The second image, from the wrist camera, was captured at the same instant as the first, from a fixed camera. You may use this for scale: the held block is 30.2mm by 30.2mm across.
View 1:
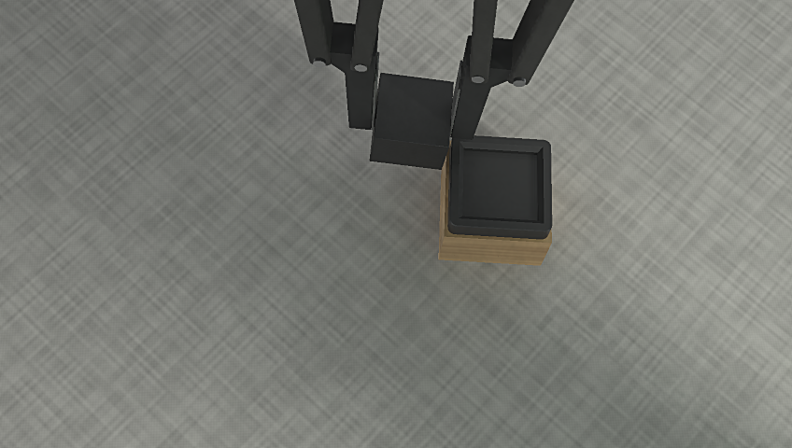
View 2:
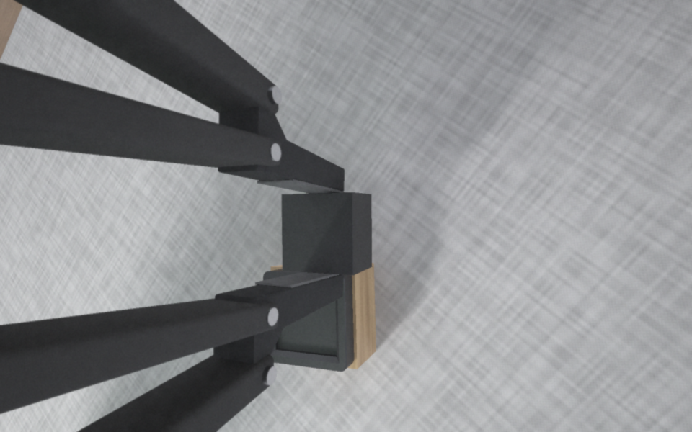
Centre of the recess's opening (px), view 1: [501, 181]
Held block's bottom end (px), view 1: [408, 133]
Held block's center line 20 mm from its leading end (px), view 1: [414, 110]
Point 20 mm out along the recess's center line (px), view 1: [508, 160]
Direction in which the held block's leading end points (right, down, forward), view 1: [-0.11, 0.38, 0.92]
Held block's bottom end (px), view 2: [338, 230]
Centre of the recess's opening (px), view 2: [302, 319]
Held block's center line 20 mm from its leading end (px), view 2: [317, 233]
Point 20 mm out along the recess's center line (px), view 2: [277, 330]
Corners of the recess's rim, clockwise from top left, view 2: [272, 283], [333, 285], [334, 358], [273, 351]
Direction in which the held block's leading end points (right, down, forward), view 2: [0.39, -0.03, 0.92]
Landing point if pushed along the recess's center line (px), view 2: [339, 230]
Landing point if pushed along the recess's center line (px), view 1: [408, 134]
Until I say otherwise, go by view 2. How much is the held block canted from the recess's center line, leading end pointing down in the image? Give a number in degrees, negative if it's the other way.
-3
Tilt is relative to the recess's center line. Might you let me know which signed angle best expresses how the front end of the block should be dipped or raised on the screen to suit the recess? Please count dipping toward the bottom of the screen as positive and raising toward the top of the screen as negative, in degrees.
+3°
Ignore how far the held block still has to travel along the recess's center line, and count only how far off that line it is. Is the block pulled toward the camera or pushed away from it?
pulled
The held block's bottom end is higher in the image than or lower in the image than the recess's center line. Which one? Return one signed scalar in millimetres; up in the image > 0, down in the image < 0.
34
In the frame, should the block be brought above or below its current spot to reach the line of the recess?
Below
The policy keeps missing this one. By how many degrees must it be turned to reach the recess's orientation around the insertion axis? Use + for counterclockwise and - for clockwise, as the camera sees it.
2°
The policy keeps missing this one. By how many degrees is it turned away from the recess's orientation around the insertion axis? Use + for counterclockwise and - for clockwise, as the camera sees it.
-2°
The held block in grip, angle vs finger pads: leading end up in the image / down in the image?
Up
